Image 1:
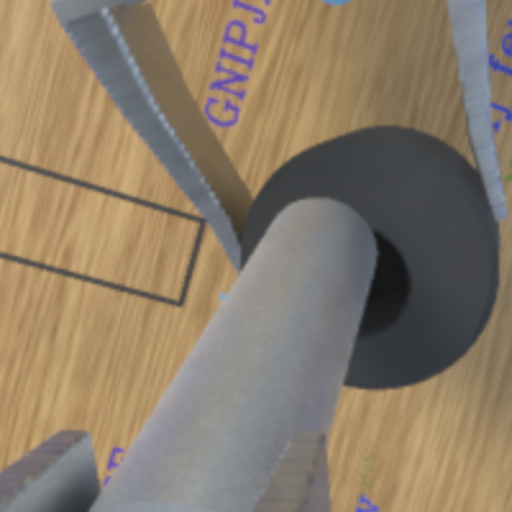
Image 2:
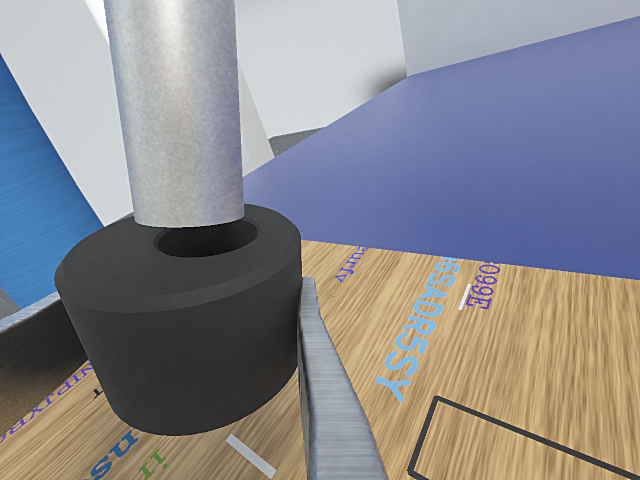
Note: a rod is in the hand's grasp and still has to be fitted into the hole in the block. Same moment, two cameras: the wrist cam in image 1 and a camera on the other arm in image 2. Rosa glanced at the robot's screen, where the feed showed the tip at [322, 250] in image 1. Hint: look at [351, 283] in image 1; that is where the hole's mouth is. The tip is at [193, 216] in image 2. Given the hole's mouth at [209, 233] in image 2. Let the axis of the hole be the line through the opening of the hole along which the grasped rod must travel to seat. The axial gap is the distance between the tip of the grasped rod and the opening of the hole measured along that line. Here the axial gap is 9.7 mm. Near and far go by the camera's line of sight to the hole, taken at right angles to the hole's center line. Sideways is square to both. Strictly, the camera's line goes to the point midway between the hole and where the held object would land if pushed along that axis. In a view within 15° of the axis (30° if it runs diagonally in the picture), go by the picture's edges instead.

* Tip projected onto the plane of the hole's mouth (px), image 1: [331, 241]
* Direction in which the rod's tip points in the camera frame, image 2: [-0.02, 0.96, 0.27]
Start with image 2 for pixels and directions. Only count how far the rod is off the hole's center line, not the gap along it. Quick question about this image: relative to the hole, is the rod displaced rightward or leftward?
It's displaced leftward.
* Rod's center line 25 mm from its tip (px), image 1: [301, 297]
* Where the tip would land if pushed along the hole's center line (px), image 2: [199, 250]
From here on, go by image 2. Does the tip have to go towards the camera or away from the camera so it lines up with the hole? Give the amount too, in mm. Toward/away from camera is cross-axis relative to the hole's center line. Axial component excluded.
10.7 mm away
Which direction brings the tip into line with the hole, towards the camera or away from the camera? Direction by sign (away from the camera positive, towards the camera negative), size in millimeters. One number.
10.7
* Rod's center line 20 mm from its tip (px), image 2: [185, 131]
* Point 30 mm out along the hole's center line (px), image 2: [190, 125]
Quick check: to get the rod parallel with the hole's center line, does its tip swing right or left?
Right
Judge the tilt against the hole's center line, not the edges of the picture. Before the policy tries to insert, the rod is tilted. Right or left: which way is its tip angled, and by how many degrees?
Left, 5.2 degrees
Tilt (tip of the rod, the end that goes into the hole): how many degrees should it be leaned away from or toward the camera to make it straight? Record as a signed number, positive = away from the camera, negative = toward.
9.1°
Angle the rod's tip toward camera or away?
away
